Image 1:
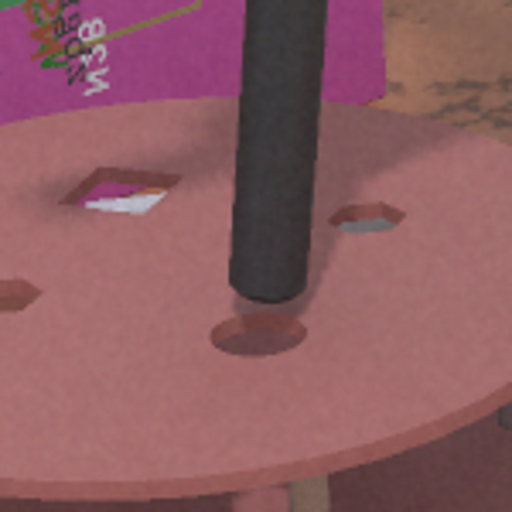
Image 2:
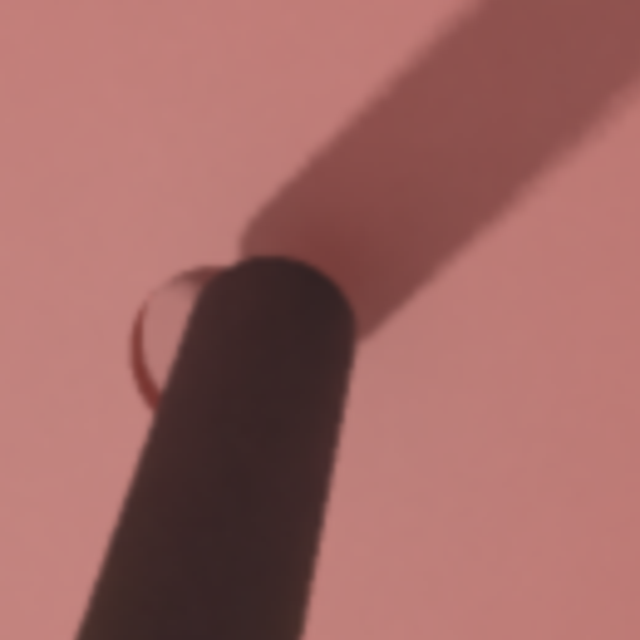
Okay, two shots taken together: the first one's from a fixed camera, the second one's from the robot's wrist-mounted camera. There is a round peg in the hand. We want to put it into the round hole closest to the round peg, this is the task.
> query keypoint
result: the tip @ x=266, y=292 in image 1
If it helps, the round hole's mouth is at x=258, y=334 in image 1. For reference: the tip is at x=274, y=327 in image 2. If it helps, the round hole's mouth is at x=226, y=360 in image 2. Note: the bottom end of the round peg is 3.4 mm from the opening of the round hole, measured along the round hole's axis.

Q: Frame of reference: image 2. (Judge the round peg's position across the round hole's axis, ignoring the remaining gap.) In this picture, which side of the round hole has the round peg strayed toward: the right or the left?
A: It has strayed toward the right.

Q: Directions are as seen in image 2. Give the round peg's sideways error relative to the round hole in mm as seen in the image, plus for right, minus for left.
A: +4.1 mm

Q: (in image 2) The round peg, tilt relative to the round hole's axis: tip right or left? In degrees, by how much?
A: left, 8°

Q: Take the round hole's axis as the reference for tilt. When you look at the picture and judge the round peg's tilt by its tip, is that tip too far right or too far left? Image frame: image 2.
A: The tip is too far left.

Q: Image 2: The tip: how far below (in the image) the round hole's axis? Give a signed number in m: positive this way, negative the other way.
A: -0.0039

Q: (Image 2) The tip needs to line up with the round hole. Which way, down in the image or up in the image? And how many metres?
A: down, 0.0039 m

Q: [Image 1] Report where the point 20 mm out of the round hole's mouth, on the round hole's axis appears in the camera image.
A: x=248, y=197

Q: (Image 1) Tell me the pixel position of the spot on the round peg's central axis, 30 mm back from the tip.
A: x=281, y=78

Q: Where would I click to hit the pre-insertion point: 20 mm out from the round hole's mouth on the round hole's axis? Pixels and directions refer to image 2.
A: x=130, y=502

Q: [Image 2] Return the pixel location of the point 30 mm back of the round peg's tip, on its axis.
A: x=212, y=561

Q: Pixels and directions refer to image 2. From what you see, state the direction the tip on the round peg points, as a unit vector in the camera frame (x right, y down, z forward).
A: [0.00, -0.24, 0.97]

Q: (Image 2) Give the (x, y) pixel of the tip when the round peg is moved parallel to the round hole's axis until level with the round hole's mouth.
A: x=288, y=306

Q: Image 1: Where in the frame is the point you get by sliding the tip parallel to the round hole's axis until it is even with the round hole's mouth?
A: x=268, y=315

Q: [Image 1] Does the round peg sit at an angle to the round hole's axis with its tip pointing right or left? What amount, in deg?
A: left, 7°
